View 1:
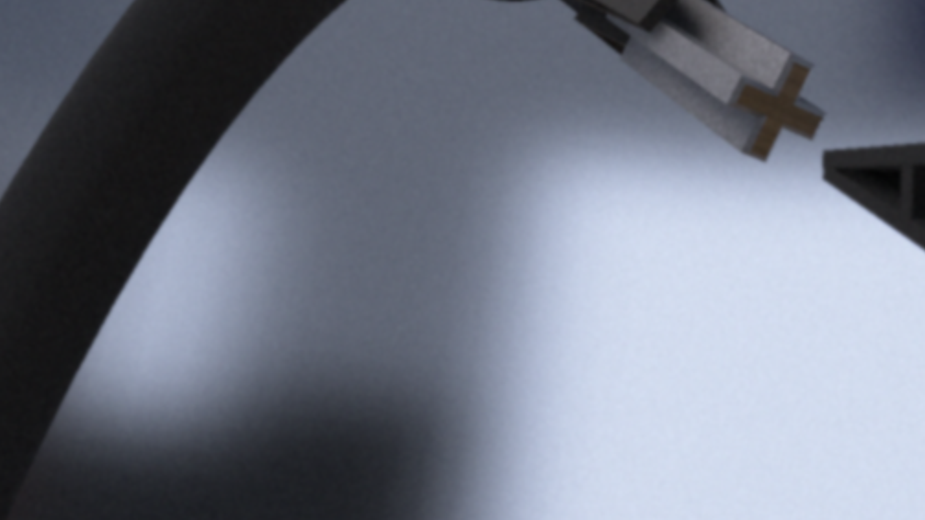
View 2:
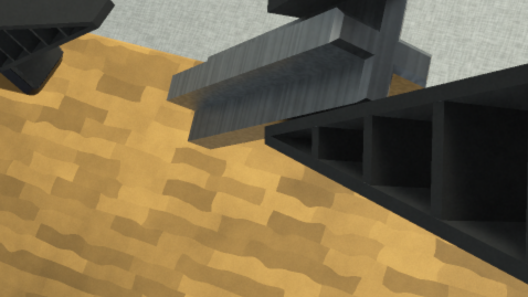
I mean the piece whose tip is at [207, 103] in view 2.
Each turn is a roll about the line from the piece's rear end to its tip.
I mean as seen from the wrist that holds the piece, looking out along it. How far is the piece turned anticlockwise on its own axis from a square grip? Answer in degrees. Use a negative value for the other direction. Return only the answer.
-14.2
